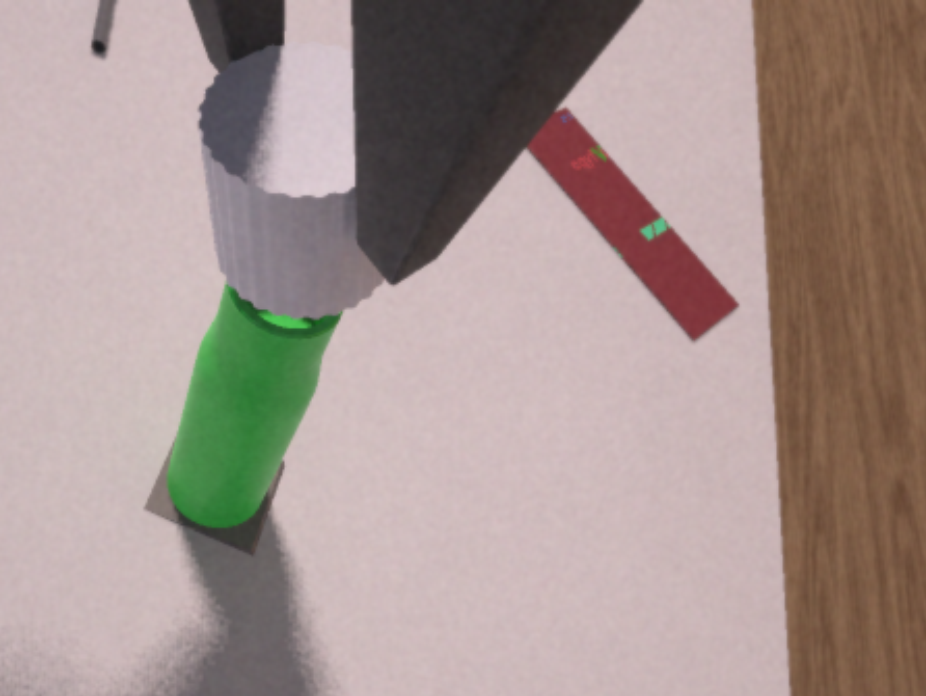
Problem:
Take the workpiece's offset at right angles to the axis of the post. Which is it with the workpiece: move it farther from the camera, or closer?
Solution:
Move it farther from the camera, 5.0 mm.
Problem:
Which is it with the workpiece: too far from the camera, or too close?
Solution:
Too close to the camera, 5.0 mm.
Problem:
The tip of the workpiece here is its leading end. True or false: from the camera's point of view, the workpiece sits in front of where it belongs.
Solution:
True
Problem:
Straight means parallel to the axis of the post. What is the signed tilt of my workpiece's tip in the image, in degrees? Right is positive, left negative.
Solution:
14°
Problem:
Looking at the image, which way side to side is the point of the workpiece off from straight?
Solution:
Right
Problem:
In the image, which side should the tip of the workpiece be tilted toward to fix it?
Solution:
Left
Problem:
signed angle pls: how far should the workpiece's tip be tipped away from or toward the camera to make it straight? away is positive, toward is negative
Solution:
-7°
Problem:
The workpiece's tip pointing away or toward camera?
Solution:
away
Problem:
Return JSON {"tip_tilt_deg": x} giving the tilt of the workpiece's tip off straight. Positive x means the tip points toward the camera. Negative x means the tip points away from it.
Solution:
{"tip_tilt_deg": -7}
